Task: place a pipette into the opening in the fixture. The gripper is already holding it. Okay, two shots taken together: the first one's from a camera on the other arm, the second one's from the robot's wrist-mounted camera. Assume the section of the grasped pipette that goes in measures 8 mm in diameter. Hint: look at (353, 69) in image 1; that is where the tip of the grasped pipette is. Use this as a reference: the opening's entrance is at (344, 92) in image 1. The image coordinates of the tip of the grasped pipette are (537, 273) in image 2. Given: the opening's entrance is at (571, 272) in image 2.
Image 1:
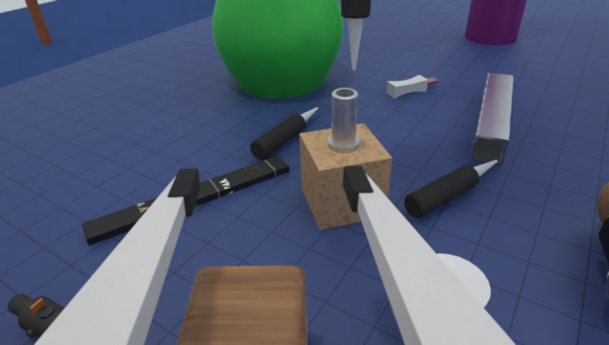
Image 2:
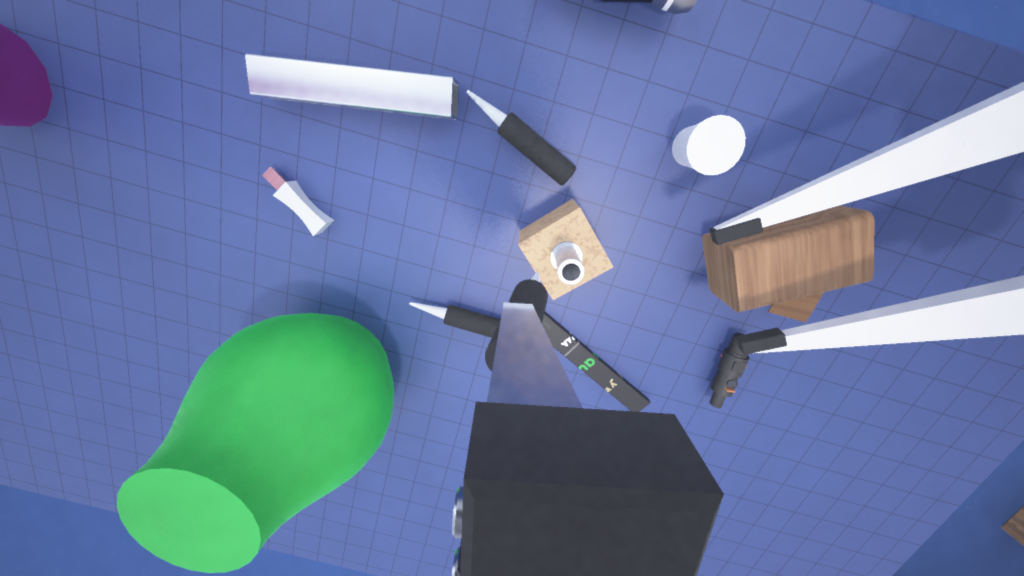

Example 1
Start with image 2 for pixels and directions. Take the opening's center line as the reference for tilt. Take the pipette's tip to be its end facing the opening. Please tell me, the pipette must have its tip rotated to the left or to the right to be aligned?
To the left.

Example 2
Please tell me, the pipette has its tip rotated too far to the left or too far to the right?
Too far to the right.

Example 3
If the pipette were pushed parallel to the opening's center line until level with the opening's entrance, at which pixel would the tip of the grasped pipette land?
(537, 269)

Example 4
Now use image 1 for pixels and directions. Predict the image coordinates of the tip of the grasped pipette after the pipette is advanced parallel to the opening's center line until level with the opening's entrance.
(353, 80)

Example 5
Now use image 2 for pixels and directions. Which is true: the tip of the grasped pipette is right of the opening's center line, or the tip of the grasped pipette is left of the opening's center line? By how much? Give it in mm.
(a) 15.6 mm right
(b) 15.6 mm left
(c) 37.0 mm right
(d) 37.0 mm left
b

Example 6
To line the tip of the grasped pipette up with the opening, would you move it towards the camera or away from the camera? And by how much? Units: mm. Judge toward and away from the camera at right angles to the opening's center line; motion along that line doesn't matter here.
4.3 mm away

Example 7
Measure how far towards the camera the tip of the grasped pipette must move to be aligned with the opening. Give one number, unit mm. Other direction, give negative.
-4.3

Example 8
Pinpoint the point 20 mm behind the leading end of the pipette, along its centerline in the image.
(532, 289)

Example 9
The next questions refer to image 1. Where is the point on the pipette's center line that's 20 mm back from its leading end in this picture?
(355, 29)

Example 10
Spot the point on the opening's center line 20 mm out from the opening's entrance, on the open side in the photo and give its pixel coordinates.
(346, 53)

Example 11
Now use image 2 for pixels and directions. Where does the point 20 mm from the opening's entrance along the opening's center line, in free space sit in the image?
(575, 286)
